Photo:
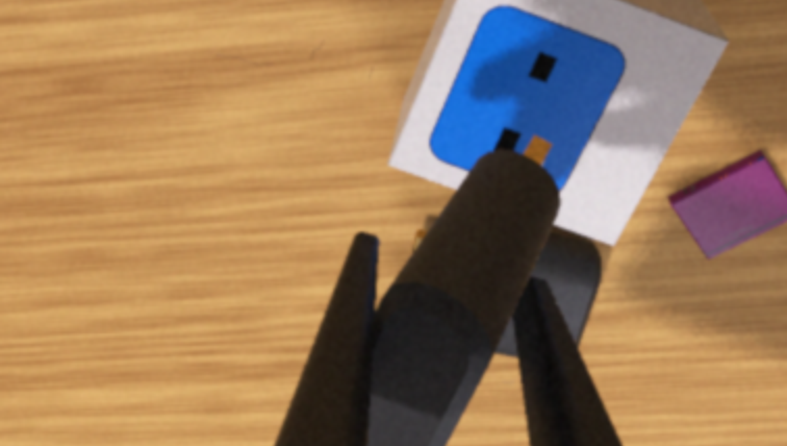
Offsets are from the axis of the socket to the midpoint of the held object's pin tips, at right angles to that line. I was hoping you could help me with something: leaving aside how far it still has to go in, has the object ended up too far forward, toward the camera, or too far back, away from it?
back
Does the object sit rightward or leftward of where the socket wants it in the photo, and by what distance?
Leftward, 2.3 mm
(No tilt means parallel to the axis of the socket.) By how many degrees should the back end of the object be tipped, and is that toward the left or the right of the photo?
20°, toward the right.
